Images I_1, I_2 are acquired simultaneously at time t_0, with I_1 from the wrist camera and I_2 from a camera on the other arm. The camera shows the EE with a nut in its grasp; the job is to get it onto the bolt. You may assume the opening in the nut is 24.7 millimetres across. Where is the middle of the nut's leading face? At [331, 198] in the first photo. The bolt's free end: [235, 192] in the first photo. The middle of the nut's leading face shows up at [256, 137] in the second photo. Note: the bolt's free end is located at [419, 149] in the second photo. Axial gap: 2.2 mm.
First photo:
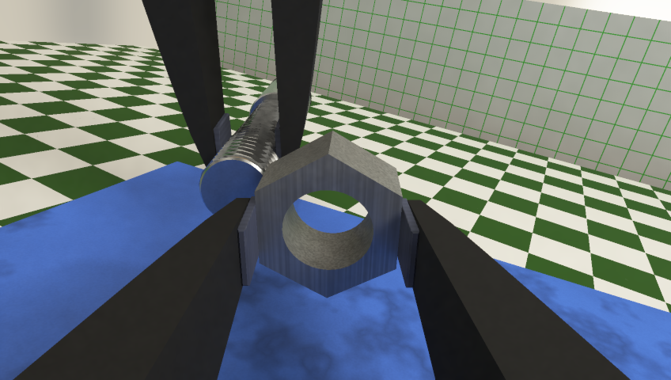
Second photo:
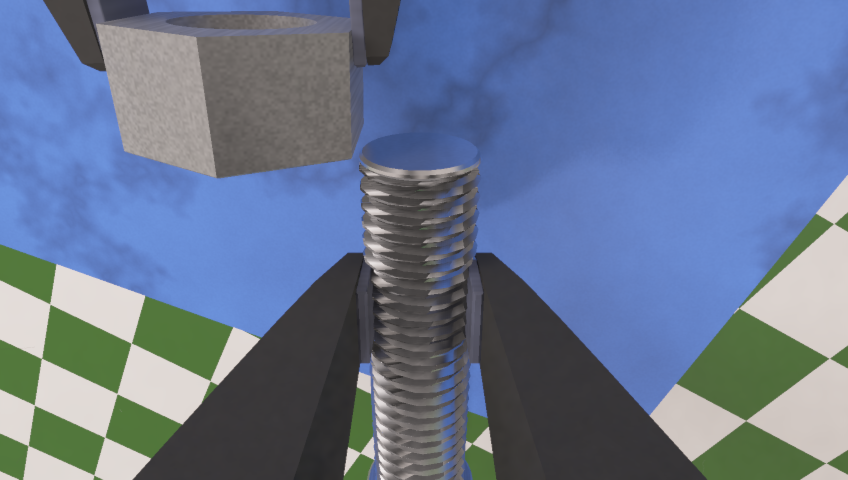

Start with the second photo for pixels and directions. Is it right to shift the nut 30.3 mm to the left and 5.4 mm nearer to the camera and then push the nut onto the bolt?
Not yet. That move goes the wrong way. Tilt the nut's rear end 2 deg to the left, pivoting on its leading end. Shift the nut 30.3 mm to the right and 5.4 mm nearer to the camera. Then guide it straight on.
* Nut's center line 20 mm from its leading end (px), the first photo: [327, 231]
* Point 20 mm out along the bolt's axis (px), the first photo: [218, 221]
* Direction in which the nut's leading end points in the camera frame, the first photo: [0.05, -0.42, 0.91]
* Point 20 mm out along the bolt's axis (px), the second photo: [419, 37]
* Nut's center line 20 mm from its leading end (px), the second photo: [244, 23]
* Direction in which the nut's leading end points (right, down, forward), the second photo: [-0.03, 0.89, 0.46]
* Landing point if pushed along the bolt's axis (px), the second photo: [257, 148]
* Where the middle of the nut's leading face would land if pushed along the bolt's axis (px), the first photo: [331, 196]
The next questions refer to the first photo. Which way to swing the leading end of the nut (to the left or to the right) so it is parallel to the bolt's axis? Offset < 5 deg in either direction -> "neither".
neither
